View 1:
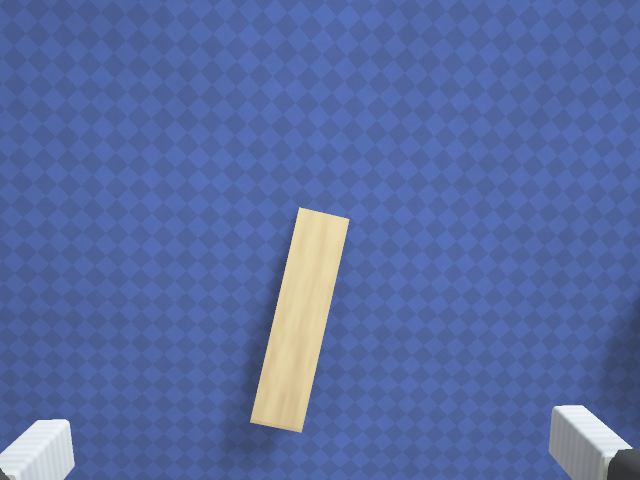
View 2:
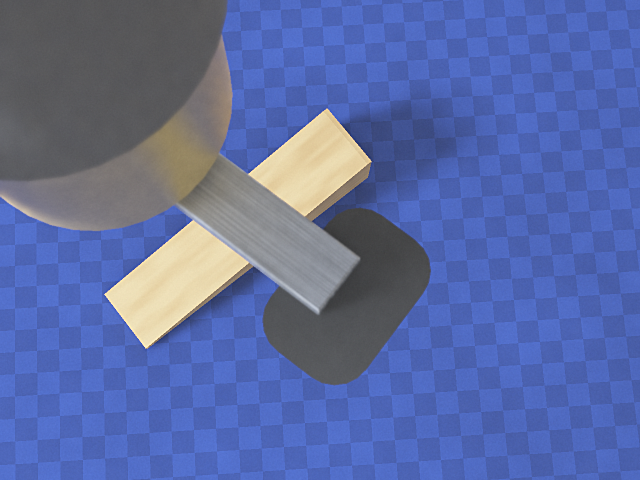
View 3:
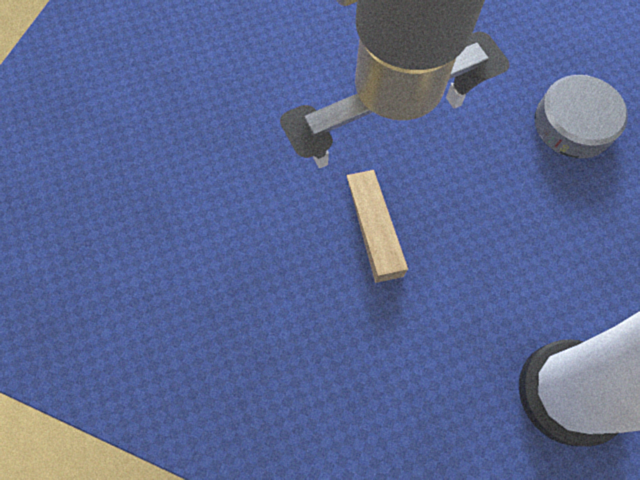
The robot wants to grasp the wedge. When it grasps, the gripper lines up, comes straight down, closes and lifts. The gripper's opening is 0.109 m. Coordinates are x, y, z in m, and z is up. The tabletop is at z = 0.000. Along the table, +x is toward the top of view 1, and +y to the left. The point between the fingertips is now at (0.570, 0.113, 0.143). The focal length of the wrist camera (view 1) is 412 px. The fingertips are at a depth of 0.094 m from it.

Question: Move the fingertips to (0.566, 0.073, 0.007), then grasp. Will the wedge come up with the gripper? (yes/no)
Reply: no

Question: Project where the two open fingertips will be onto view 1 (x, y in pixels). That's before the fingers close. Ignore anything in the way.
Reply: (286, 290) and (480, 286)

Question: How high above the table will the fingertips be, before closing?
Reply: 0.007 m

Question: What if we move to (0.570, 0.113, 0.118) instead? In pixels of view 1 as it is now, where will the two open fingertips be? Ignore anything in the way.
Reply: (123, 385) and (499, 376)

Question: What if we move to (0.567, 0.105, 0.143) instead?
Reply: (112, 453) and (583, 439)
